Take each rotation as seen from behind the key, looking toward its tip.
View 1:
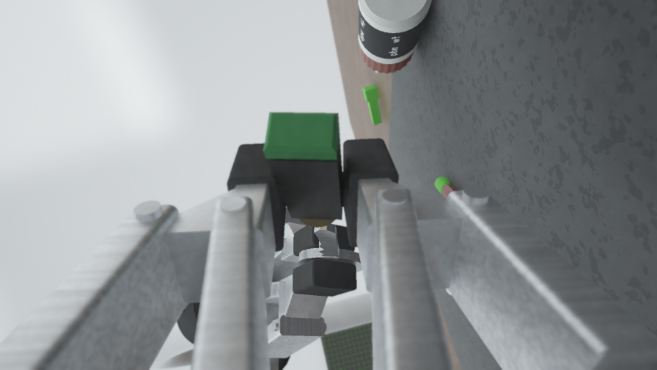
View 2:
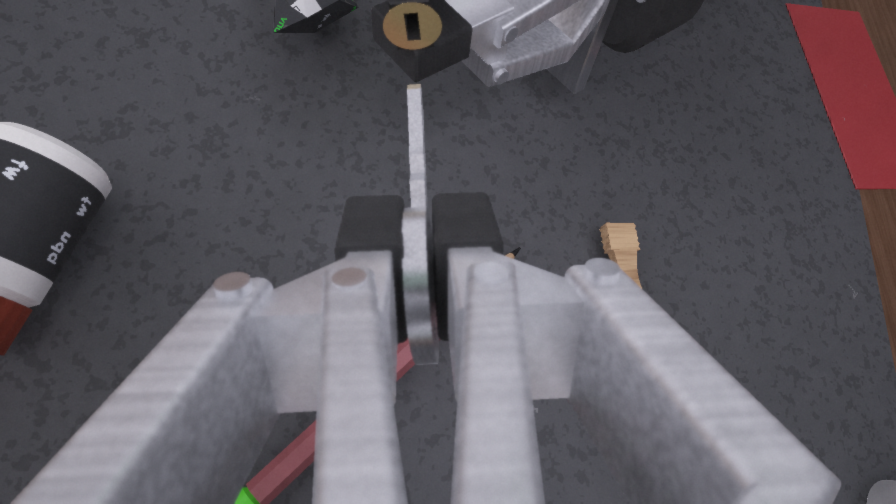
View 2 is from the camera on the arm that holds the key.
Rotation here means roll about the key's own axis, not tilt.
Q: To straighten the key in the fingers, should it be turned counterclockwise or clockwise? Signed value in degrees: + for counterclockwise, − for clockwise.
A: -5
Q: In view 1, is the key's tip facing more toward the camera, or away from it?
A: toward
